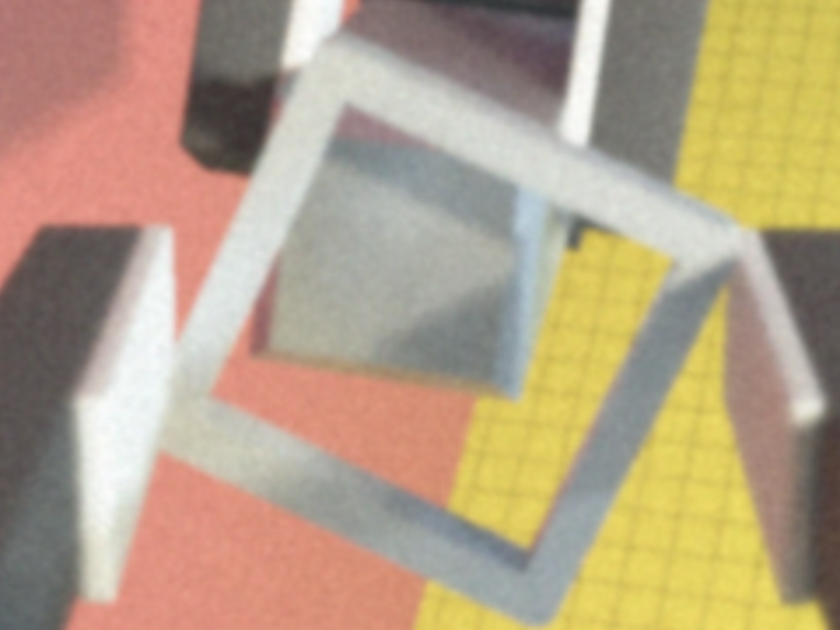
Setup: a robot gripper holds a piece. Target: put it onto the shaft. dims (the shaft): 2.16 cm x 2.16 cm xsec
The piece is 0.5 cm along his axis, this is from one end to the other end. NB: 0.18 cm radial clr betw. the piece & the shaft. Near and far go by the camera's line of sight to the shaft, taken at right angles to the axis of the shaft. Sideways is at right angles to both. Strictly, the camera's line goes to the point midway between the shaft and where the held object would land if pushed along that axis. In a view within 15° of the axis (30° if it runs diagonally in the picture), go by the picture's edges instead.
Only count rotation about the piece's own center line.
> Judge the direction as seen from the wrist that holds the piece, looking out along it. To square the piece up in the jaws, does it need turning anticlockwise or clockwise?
Anticlockwise

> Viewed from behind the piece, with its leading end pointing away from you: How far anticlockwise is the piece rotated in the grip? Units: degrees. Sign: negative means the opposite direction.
-24.3

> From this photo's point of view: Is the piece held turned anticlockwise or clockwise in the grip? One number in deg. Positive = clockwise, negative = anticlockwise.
+24.3
